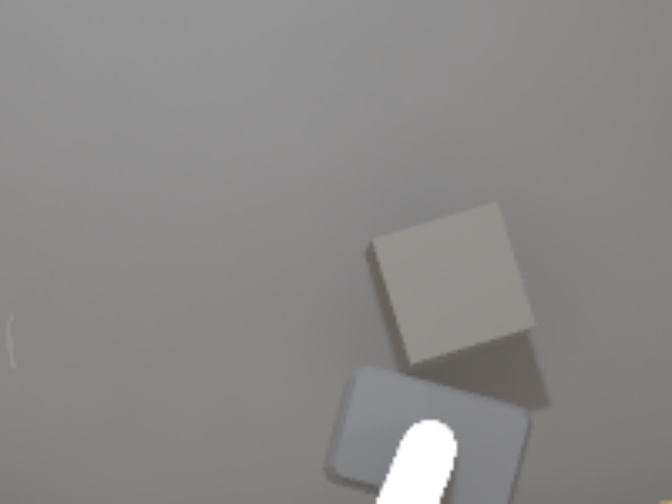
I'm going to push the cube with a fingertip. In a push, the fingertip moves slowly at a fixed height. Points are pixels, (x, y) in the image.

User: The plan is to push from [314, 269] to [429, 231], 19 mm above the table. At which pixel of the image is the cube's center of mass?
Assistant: [448, 289]

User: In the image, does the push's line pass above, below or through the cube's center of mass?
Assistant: Above it

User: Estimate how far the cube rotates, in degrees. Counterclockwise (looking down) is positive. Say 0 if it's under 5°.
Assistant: -22
